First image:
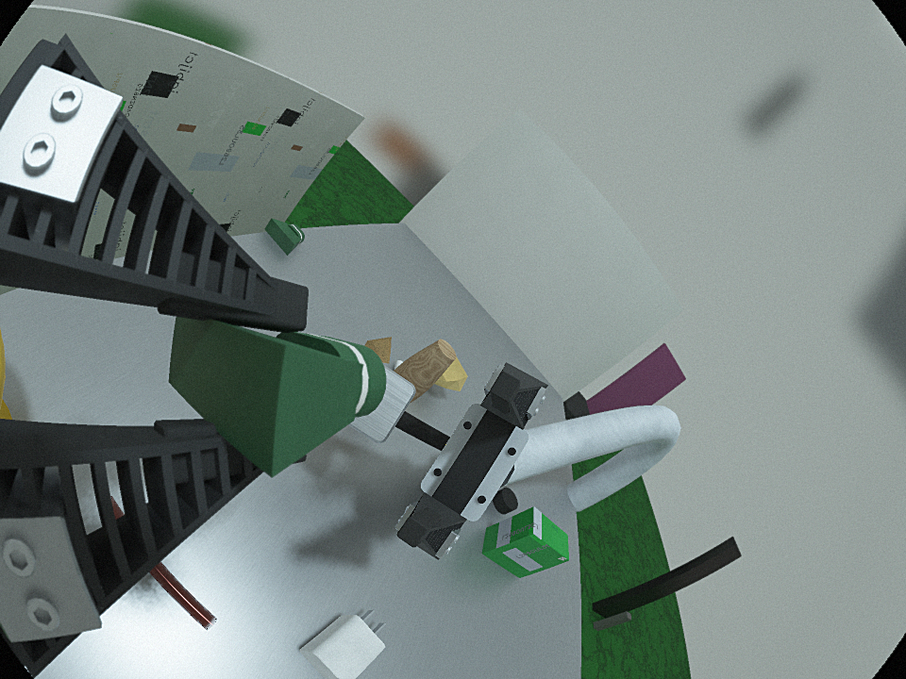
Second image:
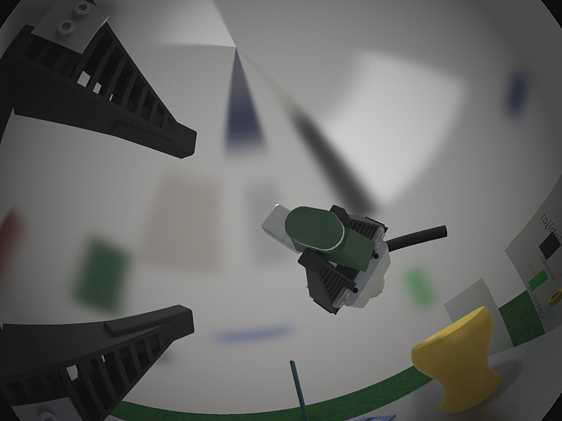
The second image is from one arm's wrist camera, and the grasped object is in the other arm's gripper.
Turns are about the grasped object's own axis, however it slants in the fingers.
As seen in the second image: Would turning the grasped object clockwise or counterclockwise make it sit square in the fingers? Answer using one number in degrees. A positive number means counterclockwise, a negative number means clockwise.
-13
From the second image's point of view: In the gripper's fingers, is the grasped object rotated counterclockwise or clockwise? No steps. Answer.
Counterclockwise
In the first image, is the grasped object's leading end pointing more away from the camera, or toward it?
Away
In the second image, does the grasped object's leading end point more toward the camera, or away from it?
Toward
